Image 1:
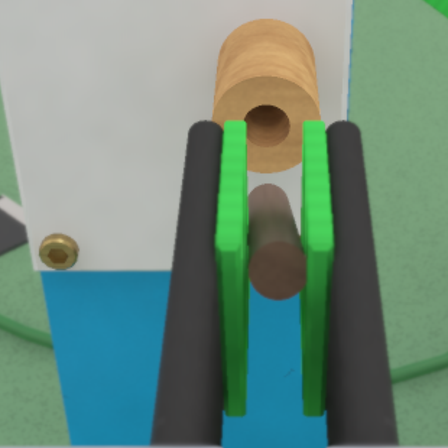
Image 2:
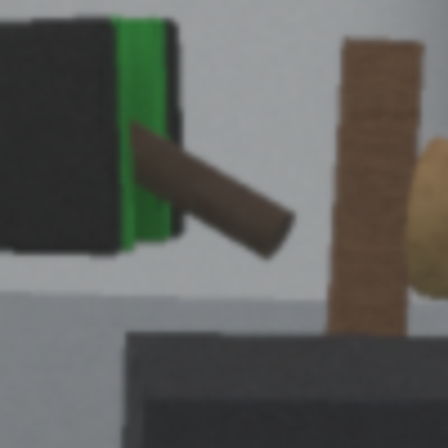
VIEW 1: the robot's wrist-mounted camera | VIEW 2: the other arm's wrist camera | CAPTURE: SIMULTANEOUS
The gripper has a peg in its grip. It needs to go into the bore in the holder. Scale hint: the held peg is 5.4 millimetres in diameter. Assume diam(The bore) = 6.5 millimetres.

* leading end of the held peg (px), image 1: [267, 204]
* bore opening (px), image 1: [266, 126]
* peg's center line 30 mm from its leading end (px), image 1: [276, 255]
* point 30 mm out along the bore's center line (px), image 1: [266, 254]
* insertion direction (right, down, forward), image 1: [-0.01, -0.58, 0.82]
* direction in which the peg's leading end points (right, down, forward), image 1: [-0.03, -0.20, 0.98]
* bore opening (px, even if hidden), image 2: [429, 217]
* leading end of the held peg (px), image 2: [280, 236]
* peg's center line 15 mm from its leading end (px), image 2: [152, 162]
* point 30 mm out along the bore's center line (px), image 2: [140, 187]
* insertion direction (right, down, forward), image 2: [0.95, 0.07, -0.31]
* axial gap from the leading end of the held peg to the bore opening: 14.7 mm
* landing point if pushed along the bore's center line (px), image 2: [427, 252]
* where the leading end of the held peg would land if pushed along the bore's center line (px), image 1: [267, 147]
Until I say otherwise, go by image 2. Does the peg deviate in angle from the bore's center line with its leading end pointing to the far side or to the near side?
far side
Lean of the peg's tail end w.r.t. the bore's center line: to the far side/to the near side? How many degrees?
near side, 5 degrees
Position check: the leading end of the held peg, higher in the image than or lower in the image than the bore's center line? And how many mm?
lower, 3.3 mm
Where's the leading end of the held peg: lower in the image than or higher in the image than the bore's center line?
lower
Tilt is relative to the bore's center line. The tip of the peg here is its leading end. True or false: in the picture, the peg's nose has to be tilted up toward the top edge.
True
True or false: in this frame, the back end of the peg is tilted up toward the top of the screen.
True
